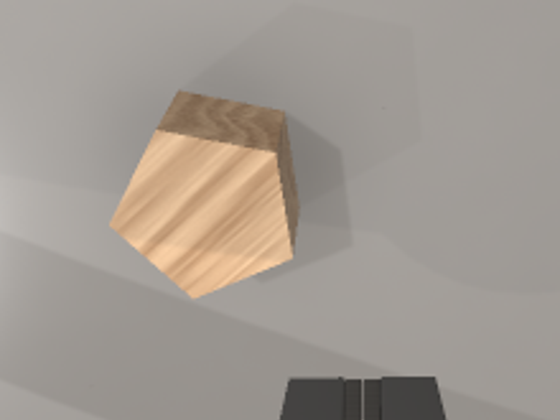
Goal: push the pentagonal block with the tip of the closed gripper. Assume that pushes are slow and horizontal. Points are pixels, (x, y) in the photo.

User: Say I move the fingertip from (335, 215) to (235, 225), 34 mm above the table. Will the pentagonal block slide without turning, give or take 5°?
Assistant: No
